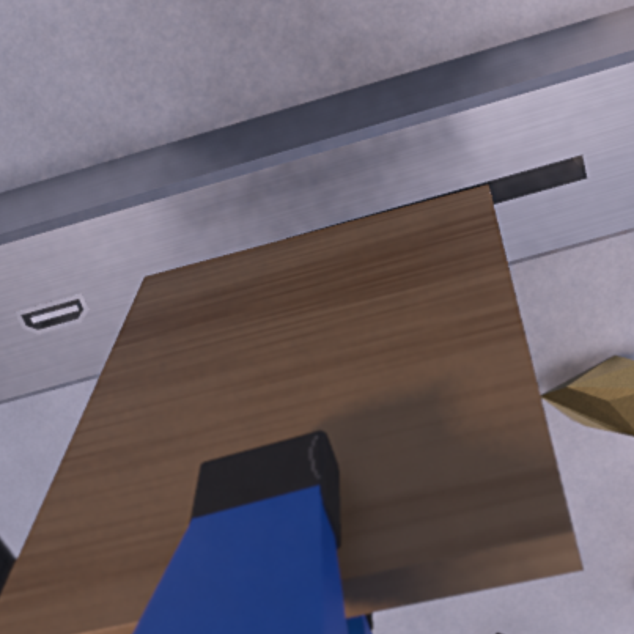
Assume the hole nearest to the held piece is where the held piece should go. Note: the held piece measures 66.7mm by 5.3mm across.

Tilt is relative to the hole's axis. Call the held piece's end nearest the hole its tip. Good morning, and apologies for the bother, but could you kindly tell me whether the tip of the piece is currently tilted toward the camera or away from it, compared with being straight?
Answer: Toward
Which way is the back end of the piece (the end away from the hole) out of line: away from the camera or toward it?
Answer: Away from the camera
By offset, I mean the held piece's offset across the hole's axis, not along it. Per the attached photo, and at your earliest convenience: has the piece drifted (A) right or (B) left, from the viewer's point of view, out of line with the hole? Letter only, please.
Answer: B
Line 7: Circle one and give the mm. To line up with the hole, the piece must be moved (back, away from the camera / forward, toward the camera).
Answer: Back, away from the camera, 10 mm
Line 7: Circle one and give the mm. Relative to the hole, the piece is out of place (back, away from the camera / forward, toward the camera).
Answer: Forward, toward the camera, 10 mm
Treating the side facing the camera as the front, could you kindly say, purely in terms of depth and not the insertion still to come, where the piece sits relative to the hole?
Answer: In front of it
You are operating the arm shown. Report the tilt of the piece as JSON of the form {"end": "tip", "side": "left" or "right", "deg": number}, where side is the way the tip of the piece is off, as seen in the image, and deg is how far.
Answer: {"end": "tip", "side": "right", "deg": 3}
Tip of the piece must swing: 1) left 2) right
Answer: 1
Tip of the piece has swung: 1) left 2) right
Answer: 2
